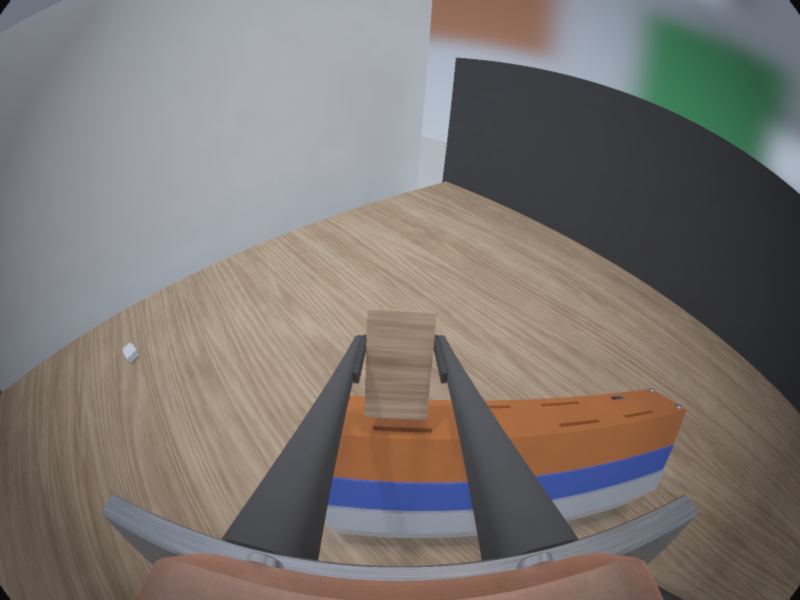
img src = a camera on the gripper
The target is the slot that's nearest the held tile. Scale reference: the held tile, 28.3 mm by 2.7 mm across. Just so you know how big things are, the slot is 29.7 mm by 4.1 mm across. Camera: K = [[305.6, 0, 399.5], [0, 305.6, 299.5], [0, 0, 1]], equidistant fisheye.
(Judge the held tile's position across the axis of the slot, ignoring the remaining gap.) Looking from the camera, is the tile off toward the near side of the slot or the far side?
Near side
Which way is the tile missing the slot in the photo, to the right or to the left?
It's missing it to the left.
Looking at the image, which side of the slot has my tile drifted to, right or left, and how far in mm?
Left, 3.9 mm
